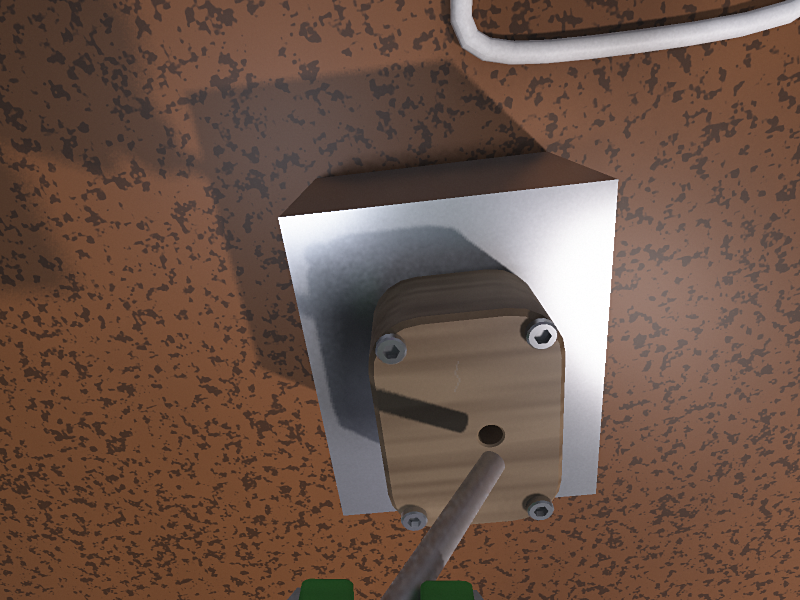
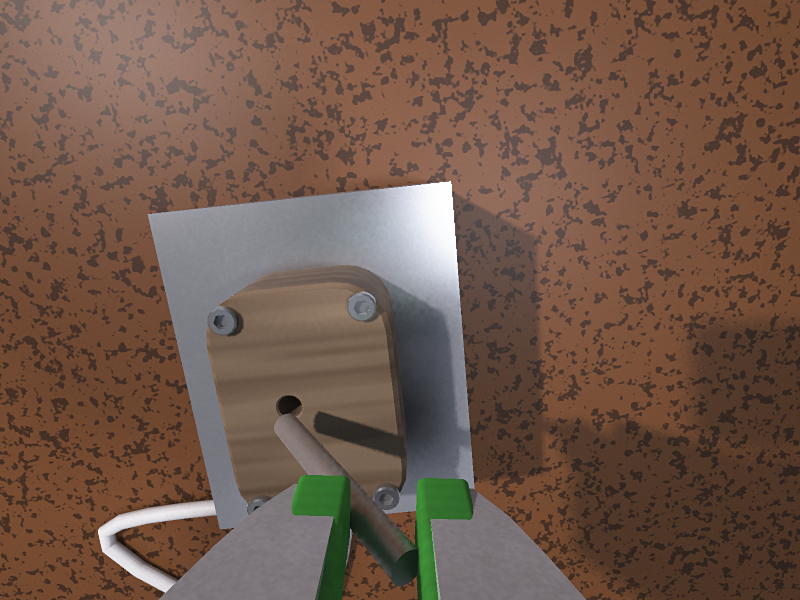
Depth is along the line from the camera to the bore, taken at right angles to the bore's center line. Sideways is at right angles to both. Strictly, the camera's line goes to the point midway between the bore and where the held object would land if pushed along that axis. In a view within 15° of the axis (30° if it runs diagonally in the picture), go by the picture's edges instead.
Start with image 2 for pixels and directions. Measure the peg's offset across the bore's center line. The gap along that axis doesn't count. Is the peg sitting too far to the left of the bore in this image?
No

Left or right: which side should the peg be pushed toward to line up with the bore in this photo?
left

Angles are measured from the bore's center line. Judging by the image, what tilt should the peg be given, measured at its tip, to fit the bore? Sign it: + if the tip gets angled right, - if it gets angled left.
30°

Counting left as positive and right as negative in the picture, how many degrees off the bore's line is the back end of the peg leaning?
-30°
